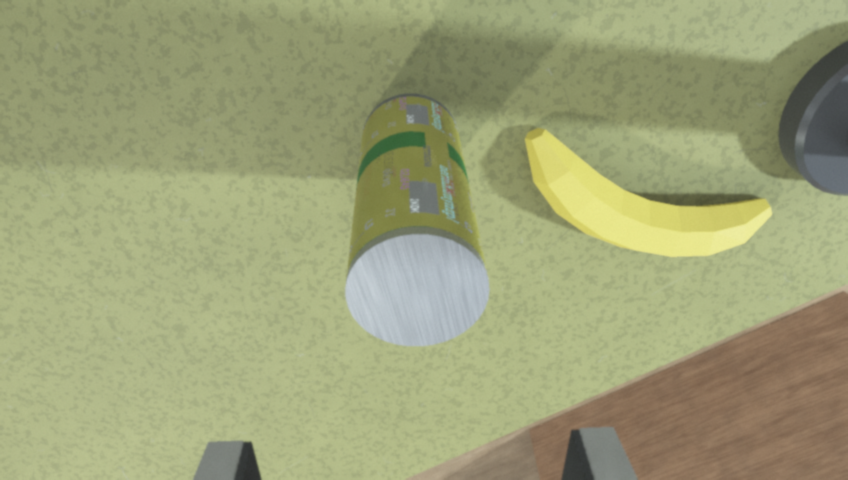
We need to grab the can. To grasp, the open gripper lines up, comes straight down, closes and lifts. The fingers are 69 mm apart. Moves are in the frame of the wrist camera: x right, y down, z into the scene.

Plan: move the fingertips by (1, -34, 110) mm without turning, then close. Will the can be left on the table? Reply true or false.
false
